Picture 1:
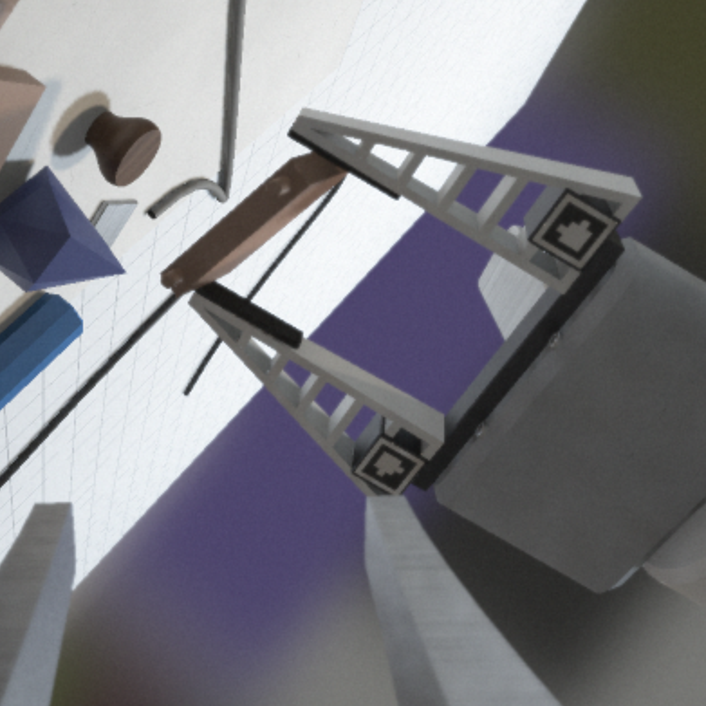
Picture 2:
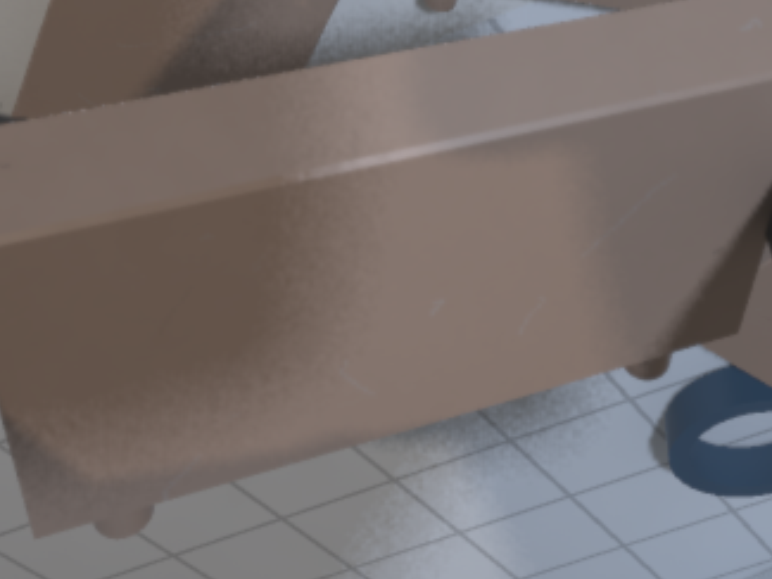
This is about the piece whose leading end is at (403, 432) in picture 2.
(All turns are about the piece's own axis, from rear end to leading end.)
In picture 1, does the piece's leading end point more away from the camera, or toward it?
toward
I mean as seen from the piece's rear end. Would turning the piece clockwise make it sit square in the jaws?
yes
